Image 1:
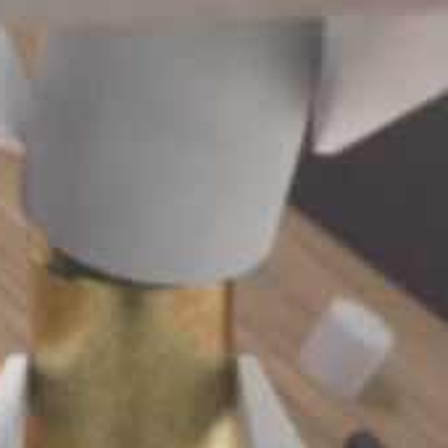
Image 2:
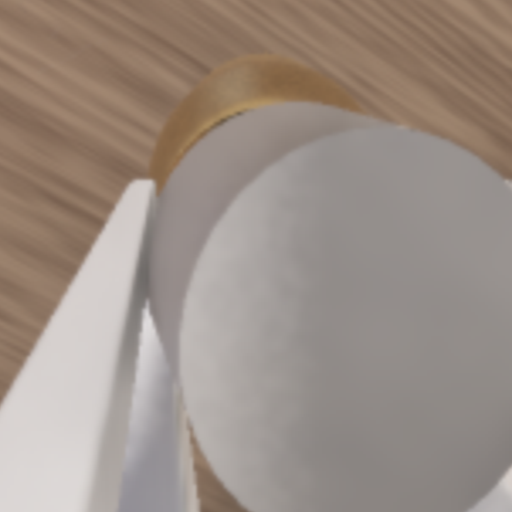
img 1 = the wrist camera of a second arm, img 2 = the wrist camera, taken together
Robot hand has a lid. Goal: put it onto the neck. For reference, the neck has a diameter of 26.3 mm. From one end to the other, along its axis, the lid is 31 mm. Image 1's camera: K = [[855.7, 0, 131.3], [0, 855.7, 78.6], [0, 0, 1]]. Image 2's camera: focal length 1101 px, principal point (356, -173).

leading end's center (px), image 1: (145, 206)
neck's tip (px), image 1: (131, 226)
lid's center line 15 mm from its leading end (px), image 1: (169, 94)
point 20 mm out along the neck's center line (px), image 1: (131, 76)
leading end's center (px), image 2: (292, 253)
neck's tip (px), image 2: (273, 230)
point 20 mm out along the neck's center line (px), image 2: (278, 268)
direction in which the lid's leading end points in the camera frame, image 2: [-0.27, 0.17, 0.95]
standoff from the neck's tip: 3.9 mm
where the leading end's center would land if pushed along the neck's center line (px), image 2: (291, 246)
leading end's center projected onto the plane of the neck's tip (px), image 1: (145, 234)

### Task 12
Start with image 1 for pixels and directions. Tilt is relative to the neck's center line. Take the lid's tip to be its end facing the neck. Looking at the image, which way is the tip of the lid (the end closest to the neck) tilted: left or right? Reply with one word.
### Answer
left

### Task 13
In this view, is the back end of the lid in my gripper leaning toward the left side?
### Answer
No

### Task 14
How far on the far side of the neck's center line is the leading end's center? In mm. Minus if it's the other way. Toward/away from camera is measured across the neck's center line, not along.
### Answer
-1.9

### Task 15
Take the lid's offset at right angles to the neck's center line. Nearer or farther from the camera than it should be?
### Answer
nearer

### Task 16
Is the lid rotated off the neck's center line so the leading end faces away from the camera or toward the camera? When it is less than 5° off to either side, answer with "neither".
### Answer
neither

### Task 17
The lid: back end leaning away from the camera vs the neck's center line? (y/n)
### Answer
no

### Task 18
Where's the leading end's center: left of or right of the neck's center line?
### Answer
right

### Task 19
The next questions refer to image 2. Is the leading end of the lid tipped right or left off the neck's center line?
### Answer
left

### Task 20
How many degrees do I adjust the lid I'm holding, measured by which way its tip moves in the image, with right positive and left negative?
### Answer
10°
